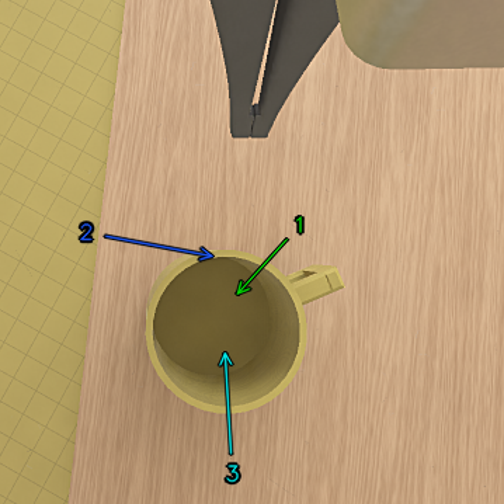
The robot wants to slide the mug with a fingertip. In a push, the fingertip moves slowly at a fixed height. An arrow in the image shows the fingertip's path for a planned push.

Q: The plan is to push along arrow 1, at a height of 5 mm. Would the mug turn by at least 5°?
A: No.
